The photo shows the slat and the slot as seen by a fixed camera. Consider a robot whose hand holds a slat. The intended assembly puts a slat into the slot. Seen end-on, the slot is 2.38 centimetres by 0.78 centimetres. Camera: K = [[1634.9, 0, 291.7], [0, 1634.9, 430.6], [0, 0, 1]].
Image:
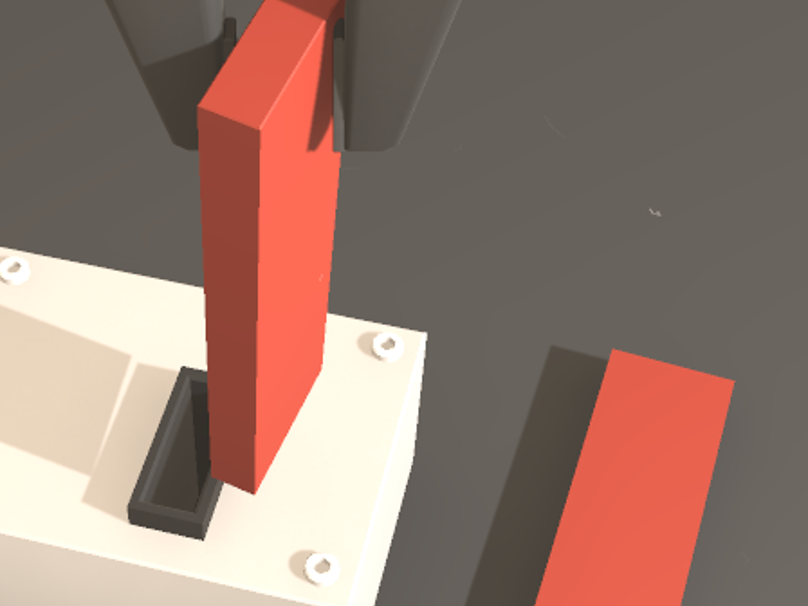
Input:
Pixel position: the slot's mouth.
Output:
(191, 442)
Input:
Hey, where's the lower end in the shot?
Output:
(267, 422)
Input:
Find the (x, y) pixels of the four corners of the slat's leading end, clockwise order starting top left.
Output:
(279, 351), (321, 369), (254, 496), (211, 477)
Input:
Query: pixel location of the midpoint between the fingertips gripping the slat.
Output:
(286, 141)
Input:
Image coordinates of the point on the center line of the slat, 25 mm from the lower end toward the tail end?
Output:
(270, 332)
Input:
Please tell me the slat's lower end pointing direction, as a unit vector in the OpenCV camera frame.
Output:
[-0.03, 0.46, 0.89]
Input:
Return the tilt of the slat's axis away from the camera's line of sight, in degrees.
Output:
28
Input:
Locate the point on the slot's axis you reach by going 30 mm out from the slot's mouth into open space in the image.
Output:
(181, 313)
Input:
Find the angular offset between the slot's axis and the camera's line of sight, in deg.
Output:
36
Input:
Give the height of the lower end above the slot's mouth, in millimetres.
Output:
12.2
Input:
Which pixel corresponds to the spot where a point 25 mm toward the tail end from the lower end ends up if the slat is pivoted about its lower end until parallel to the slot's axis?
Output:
(266, 309)
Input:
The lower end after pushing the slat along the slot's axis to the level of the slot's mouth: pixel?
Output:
(268, 470)
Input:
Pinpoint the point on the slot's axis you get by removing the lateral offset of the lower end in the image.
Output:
(187, 393)
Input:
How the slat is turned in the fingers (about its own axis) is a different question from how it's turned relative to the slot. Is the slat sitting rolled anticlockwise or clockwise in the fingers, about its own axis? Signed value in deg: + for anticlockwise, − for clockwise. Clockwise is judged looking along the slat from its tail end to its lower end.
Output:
-24
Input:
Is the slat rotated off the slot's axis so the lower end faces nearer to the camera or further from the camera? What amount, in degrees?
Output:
9 deg further
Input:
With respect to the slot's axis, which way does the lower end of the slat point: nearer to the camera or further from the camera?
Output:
Further
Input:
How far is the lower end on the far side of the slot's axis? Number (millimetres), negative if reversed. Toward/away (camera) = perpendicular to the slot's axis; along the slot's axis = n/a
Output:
-6.0
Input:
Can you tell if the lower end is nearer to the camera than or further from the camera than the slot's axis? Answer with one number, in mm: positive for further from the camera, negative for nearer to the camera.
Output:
-6.0
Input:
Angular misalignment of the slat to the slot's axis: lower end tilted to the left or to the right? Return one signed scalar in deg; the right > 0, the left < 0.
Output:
-1
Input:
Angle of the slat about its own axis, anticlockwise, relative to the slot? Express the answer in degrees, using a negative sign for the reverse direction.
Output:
-10
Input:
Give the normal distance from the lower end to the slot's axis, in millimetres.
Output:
12.8
